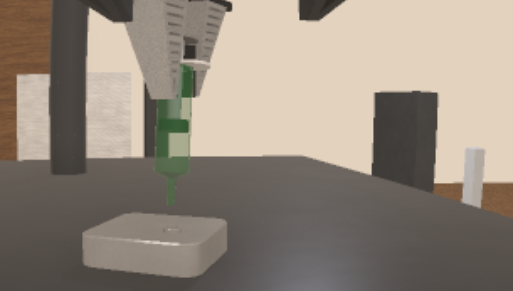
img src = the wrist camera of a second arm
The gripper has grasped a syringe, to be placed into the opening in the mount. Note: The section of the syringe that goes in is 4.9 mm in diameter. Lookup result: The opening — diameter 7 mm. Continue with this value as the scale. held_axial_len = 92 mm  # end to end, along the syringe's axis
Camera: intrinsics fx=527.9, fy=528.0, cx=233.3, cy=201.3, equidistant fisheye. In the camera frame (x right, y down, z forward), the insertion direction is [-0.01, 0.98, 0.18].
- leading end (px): (170, 204)
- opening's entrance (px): (172, 227)
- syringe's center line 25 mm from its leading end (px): (172, 158)
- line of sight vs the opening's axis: 77°
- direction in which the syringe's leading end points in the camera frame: [-0.04, 1.00, 0.03]
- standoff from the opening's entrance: 12.2 mm
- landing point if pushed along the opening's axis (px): (170, 226)
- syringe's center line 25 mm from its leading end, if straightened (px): (170, 158)

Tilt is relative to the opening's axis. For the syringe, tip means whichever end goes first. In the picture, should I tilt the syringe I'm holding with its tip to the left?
No

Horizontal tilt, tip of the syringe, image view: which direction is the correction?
Right

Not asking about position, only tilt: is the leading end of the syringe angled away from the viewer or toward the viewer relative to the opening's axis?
toward

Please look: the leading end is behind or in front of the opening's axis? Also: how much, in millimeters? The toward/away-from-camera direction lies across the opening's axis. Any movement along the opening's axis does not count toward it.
Hard to tell from this view: somewhere between 4.0 mm in front and 14.0 mm behind. I'd look again from closer, or from another side.
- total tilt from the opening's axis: 8°
